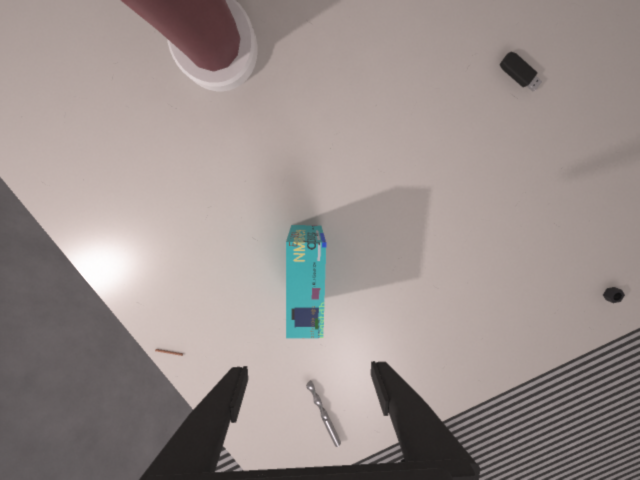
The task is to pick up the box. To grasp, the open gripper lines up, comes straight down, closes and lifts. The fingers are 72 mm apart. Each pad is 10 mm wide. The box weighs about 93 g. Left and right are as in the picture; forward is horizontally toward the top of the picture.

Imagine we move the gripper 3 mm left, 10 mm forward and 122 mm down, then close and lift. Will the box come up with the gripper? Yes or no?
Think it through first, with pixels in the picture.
Open fingertips: (270, 278) and (341, 277)
Their height above the table: 86 mm
Way in: clear.
The fingers overlap it by 7 mm from their tips.
Width at the pads: 38 mm
Once gripped, the pads press on it head-on.
Weight: about 93 g
Center of mass: (305, 275), 13 mm horizontally from the middle of where it's gripped
The pads can hold that.
Answer: Yes
